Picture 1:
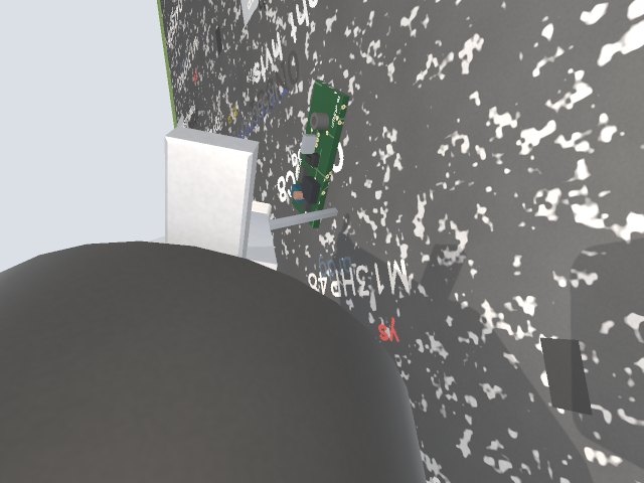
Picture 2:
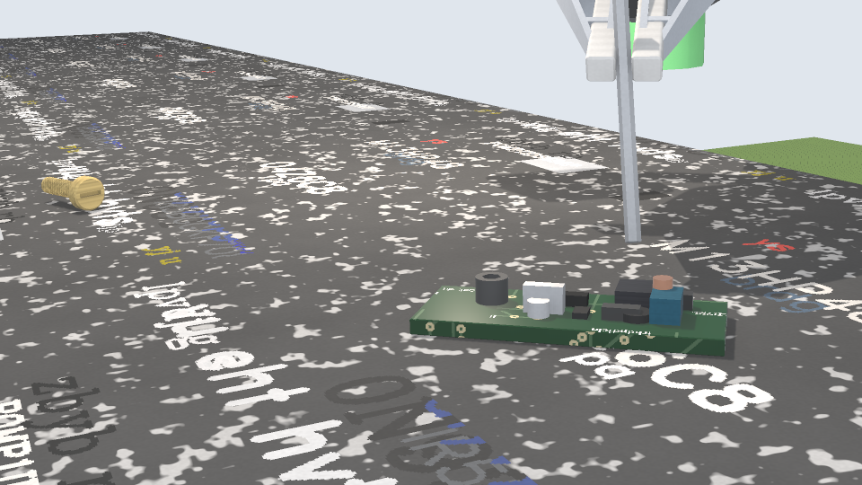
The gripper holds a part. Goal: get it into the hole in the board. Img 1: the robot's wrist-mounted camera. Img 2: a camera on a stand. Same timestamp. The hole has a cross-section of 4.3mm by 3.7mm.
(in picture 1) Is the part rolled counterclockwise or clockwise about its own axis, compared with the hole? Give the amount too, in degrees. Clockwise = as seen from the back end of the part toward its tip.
Unclear from this view: probably between 23° clockwise and 17° counterclockwise. I'd look again from closer, or from another side.
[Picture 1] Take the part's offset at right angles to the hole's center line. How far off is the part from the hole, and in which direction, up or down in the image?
38.4 mm down
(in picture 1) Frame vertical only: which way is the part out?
Toward the bottom
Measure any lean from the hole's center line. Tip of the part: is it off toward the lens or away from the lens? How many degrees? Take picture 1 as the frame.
Away from the lens, 20°
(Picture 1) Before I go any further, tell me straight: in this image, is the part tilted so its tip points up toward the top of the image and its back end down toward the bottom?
Yes
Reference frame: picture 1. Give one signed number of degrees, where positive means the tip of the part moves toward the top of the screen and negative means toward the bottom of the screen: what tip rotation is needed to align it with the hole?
-2
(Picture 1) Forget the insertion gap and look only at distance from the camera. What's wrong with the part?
Too close to the camera.
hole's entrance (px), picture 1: (313, 120)
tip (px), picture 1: (334, 211)
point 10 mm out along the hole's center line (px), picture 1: (293, 119)
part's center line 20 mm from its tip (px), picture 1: (303, 218)
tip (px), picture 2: (633, 242)
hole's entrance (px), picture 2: (491, 276)
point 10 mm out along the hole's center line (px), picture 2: (490, 232)
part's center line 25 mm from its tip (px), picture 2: (627, 140)
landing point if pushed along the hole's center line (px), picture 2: (633, 245)
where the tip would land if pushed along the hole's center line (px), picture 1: (336, 211)
